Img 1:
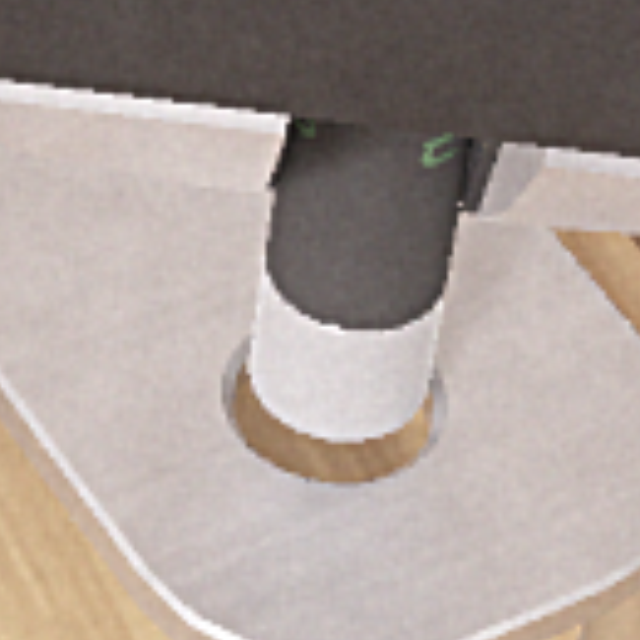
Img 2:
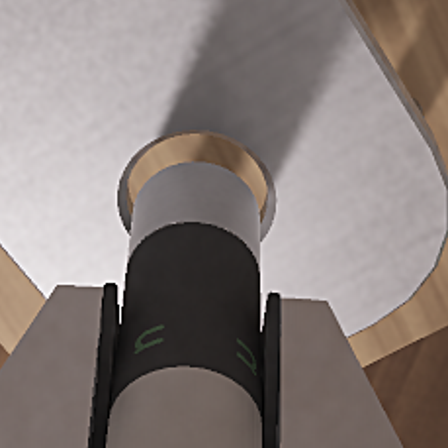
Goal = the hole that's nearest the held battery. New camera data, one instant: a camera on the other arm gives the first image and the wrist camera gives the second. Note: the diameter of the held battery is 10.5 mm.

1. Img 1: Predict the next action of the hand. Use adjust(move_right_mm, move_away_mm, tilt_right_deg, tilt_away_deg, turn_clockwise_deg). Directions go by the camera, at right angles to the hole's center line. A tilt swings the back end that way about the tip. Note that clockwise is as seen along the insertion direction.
adjust(0.0, 0.1, 0, 0, 0)
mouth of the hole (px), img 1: (334, 396)
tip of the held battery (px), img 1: (338, 376)
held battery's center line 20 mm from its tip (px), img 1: (377, 138)
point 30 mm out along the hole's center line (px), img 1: (392, 34)
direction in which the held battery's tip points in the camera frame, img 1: [-0.09, 0.72, 0.69]
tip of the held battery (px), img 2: (196, 215)
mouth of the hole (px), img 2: (196, 202)
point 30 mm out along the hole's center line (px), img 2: (184, 427)
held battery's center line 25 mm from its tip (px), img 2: (186, 401)
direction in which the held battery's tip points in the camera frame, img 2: [0.00, -0.63, 0.78]
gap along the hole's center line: 1.9 mm
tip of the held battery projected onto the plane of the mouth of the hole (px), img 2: (197, 203)
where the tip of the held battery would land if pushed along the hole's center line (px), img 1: (334, 398)

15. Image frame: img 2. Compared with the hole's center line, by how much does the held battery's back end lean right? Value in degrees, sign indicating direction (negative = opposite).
0
